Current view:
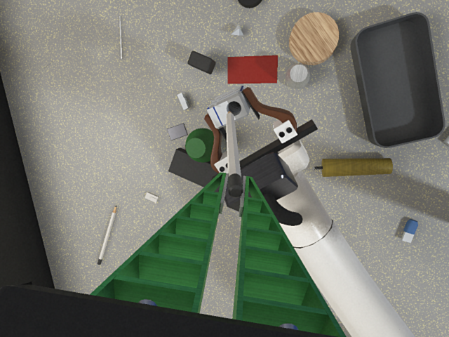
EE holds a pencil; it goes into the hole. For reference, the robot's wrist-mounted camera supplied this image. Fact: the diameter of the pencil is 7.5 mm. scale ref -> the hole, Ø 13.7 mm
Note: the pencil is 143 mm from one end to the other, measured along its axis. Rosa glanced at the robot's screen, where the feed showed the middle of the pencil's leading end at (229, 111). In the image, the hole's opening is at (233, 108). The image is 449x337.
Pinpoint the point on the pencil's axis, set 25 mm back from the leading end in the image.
(230, 119)

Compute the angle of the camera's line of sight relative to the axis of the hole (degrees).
13

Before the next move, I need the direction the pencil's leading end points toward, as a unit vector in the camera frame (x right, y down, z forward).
[-0.01, -0.46, 0.89]

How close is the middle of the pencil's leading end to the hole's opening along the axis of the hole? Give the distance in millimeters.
Hard to tell from nearly end-on: probably 0 to 17 mm. A side view would settle it.

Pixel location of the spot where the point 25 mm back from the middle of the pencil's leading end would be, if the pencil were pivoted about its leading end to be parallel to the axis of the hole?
(226, 117)

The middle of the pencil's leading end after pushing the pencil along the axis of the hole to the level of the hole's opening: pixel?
(230, 109)

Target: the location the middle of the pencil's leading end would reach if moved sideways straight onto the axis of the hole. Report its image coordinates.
(233, 110)

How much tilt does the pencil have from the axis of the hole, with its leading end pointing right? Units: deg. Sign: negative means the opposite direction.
-7

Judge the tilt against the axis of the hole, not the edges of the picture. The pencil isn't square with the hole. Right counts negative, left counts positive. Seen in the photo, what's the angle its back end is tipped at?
-7°

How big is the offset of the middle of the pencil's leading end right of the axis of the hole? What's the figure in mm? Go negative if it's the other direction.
-3

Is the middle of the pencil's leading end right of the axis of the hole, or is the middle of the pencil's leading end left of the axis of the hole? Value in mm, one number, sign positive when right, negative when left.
-3

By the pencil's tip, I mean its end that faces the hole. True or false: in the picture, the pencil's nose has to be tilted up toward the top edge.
False

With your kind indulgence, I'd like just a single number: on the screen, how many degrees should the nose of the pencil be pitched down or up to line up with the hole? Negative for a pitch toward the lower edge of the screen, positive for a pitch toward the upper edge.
-4°

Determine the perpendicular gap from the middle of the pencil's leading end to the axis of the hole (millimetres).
3
